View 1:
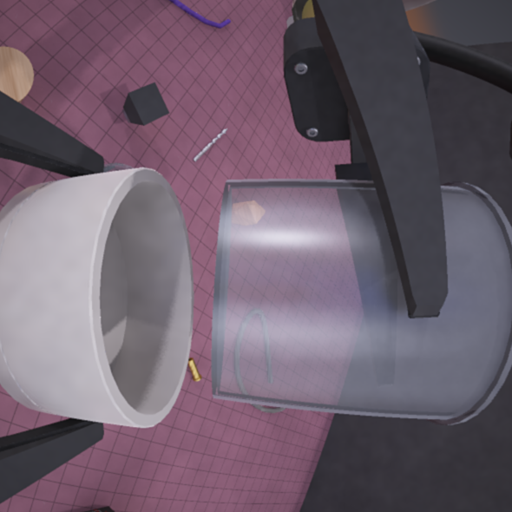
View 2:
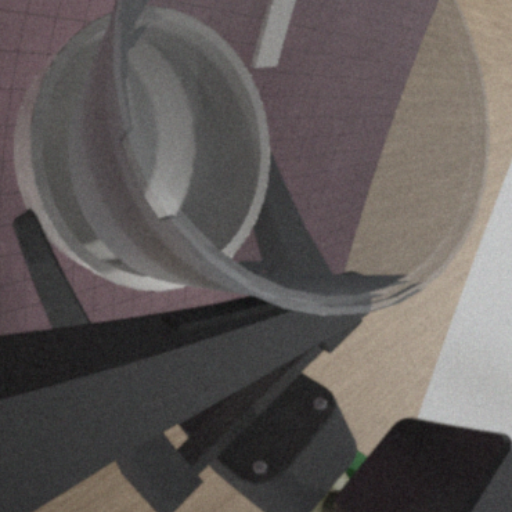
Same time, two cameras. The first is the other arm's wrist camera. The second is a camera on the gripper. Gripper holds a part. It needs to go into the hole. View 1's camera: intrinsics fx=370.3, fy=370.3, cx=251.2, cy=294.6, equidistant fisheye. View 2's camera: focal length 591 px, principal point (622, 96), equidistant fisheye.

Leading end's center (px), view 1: (220, 289)
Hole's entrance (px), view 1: (158, 297)
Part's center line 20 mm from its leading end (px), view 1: (300, 293)
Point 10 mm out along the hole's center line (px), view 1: (194, 297)
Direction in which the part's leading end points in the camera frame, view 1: [-1.00, -0.06, -0.04]
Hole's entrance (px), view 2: (159, 147)
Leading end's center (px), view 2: (181, 157)
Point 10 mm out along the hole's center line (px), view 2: (173, 145)
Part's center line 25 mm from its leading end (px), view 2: (227, 130)
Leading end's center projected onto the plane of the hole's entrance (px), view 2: (155, 159)
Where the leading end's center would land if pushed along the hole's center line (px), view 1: (155, 289)
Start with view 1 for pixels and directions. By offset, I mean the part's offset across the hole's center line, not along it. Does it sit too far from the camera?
No.
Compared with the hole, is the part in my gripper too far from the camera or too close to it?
It's too close to the camera.
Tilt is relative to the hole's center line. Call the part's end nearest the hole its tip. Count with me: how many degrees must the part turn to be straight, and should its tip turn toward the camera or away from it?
9 degrees, away from the camera.
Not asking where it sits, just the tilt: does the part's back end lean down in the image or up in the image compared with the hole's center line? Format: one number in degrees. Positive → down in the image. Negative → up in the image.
4
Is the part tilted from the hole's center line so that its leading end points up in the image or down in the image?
Up
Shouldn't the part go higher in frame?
No
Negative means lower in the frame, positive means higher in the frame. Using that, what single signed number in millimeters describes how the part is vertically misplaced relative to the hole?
+2 mm
